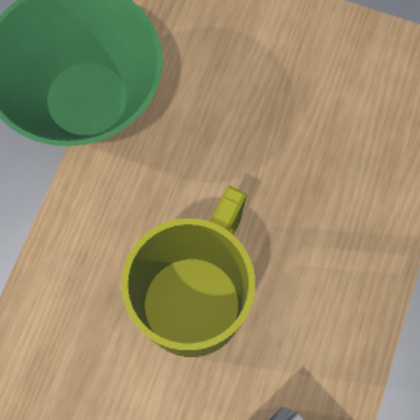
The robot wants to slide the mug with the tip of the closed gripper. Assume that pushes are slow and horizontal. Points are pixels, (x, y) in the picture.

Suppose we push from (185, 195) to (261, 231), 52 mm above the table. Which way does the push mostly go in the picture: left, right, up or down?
right

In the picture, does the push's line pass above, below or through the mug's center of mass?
Above it

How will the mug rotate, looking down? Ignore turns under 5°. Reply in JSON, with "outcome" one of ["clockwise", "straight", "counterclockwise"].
{"outcome": "clockwise"}
